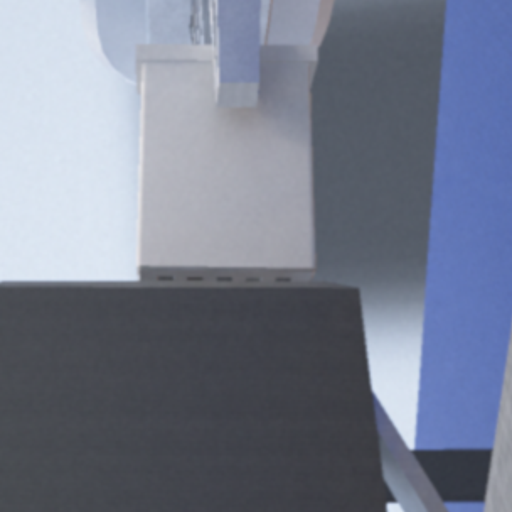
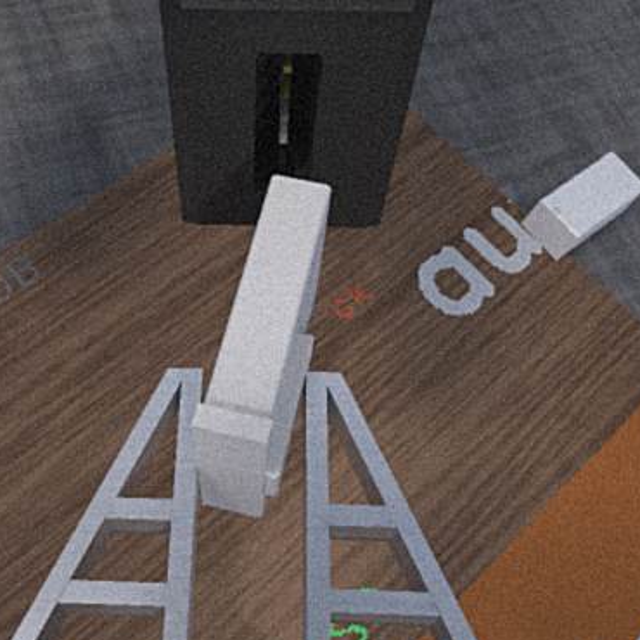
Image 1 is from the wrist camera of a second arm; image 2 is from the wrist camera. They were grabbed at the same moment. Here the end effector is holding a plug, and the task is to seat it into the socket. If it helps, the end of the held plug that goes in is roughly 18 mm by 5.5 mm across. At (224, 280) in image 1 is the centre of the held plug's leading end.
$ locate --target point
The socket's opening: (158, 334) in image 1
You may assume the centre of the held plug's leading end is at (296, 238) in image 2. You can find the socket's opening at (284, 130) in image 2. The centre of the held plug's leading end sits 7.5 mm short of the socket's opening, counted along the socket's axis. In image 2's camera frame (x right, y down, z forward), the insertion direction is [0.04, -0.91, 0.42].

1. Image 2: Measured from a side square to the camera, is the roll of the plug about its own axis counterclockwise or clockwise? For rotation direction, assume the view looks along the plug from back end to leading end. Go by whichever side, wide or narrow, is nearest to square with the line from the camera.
Counterclockwise
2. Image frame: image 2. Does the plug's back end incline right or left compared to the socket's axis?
Left
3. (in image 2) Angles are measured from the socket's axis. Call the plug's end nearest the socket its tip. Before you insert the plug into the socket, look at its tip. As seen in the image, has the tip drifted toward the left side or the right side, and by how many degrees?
The right side, 12 degrees
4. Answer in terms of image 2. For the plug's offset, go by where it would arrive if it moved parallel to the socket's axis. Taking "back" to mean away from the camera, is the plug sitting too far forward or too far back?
too far back
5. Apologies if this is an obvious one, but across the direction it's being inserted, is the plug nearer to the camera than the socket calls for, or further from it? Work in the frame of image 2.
further
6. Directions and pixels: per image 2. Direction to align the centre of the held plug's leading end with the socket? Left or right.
Left
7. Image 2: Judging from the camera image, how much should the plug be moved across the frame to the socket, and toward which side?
1.3 mm toward the left
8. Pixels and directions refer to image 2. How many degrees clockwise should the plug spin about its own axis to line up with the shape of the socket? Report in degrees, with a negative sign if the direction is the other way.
0
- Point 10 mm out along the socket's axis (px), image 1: (159, 251)
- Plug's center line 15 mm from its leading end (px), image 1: (224, 150)
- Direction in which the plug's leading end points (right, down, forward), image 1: [-0.03, 0.97, -0.26]
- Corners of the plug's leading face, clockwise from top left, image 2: (272, 171), (332, 183), (316, 292), (267, 282)
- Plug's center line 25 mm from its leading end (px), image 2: (233, 467)
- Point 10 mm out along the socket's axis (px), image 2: (283, 215)
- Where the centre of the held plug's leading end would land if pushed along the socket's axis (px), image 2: (296, 178)
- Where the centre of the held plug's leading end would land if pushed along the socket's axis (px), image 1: (226, 343)
